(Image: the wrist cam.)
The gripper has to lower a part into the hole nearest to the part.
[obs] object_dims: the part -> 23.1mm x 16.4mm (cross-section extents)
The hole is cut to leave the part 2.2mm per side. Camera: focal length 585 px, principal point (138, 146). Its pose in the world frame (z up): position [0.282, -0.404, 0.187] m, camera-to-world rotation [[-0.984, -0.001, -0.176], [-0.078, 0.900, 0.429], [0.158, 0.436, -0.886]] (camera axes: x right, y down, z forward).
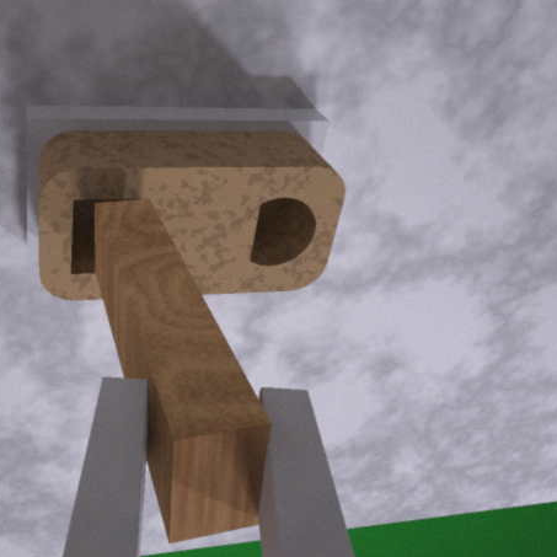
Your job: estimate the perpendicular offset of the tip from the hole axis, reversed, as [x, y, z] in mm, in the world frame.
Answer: [4.1, 4.8, 0.0]
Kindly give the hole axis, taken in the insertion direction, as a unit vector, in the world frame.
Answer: [0.00, 0.00, -1.00]
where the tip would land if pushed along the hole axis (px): (119, 223)
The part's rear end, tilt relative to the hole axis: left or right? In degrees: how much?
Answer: 4° right
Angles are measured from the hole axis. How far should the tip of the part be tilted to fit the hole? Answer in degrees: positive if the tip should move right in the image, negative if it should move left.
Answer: +4°
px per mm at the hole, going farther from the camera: 2.7
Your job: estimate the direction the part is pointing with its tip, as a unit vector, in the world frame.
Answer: [0.05, 0.10, -0.99]
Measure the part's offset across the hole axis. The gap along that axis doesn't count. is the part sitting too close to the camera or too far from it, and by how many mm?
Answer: too close to the camera, 3.8 mm
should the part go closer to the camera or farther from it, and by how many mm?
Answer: farther from the camera, 3.8 mm
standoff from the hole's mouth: 6.4 mm
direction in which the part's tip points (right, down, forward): [-0.22, -0.35, 0.91]
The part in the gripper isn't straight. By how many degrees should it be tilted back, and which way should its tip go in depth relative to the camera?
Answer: 5°, tip toward the camera
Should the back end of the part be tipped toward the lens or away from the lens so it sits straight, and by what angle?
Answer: Away from the lens, 5°
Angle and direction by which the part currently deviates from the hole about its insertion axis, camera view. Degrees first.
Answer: 3° counterclockwise
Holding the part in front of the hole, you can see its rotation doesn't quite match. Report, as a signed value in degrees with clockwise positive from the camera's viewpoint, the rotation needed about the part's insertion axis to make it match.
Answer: +3 degrees
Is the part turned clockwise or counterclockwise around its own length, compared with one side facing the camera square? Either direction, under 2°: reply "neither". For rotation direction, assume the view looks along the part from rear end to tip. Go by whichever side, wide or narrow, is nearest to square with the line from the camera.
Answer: clockwise
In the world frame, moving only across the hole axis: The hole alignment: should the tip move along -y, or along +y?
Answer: +y
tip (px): (122, 235)
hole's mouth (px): (105, 237)
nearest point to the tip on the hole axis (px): (107, 249)
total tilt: 6°
